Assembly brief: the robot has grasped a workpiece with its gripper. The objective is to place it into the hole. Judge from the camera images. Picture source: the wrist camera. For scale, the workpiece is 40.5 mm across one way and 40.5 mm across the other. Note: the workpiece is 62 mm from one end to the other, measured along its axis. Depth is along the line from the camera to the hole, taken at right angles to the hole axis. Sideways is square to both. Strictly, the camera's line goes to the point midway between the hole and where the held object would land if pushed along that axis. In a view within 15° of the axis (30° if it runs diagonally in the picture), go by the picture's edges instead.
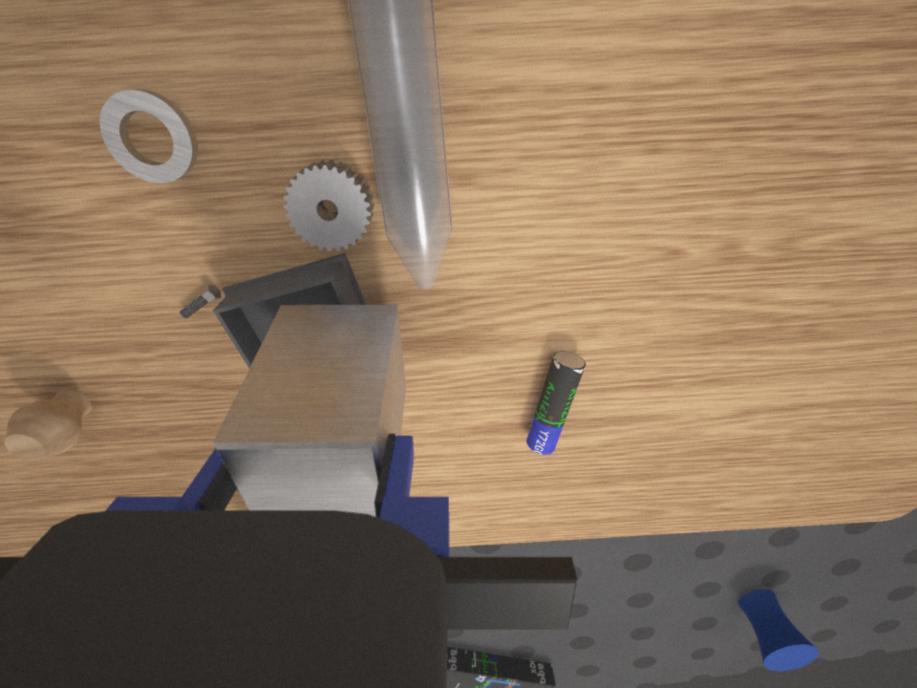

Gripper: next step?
Swing the workpiece's tail end 3° to the left and 8° toward the viewer, pivoting on its tip. Roll it 15° anticlockwise, as seen from its tail end. Shift the workpiece 16.4 mm to the left and 11.7 mm away from the viewer. Then guide it straight in.
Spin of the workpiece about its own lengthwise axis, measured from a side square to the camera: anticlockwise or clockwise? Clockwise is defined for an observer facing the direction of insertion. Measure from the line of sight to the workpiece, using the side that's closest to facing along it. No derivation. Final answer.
anticlockwise
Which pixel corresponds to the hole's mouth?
(300, 347)
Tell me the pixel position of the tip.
(348, 347)
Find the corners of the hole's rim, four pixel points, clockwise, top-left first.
(218, 313), (330, 281), (375, 378), (275, 403)
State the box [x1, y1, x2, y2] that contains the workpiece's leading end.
[286, 305, 403, 383]
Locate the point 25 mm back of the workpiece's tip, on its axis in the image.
(336, 395)
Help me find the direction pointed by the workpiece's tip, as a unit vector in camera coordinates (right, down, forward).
[-0.01, -0.64, 0.77]
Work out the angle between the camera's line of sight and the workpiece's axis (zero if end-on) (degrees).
42°
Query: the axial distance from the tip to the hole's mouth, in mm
5.5 mm
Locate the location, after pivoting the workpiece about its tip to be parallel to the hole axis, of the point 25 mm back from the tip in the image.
(335, 386)
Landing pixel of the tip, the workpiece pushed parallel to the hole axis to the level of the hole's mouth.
(351, 339)
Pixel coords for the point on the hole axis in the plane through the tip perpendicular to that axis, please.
(297, 355)
